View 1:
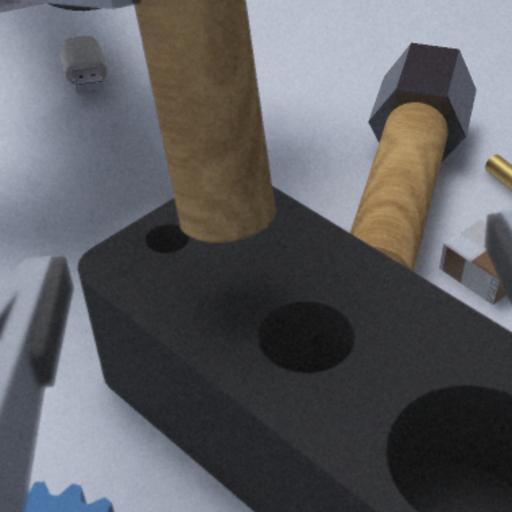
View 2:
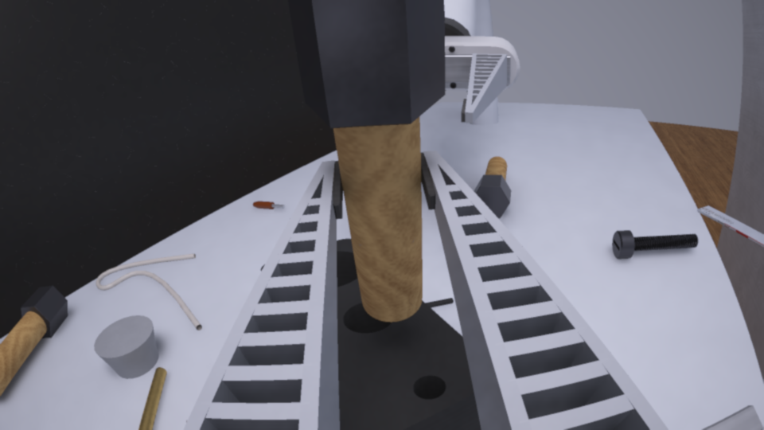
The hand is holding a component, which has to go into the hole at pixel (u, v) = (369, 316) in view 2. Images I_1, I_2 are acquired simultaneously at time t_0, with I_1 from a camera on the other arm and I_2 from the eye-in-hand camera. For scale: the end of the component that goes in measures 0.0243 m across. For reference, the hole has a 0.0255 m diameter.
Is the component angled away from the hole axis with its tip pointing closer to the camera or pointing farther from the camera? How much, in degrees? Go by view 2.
farther, 16°

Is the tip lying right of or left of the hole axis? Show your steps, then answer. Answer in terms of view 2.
Tip at (392, 299), hole at (369, 316)
Gap along the axis ≈ 24.5 mm
Pushed straight in, it lands at (397, 344)
Its miss has a component of 24.3 px right
Scale that way ≈ 2.18 px/mm
Offset = 24.3 / 2.18 = 11.1 mm
Answer: right

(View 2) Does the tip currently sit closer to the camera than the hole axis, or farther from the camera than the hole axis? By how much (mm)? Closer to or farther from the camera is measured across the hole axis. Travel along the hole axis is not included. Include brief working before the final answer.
View 2: tip at (392, 299), hole at (369, 316)
View 1: tip at (228, 222), hole at (306, 336)
Let g be the gap along the axis, d the offset away from view 2's camera, and s the offset to the right in view 2
s ≈ 11.2 mm
In view 2 it looks 5.3 mm out along the axis: 0.8 g + 0.6 d - 0.02 s = 5.3
In view 1 it looks 28.1 mm out along the axis: 0.67 g - 0.66 d - 0.33 s = 28.1
Solving: g = 24.4 mm, d = -23.4 mm
Answer: closer, 23.4 mm

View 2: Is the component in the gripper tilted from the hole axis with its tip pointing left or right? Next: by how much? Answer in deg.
0°

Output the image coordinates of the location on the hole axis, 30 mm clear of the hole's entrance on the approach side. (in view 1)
(309, 250)

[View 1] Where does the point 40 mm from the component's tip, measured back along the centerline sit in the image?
(200, 63)

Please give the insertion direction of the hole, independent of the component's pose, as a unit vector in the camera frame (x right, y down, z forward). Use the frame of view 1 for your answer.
[0.00, 0.65, 0.76]

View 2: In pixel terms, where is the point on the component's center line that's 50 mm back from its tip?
(383, 201)

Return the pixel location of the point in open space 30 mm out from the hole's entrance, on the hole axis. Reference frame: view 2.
(360, 263)

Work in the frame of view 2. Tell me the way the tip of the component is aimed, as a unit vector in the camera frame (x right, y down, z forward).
[0.07, 0.77, 0.63]

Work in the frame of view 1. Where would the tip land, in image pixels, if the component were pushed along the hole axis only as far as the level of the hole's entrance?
(232, 291)

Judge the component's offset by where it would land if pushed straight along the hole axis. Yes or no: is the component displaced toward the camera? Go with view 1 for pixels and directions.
No

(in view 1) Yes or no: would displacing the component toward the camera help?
Yes
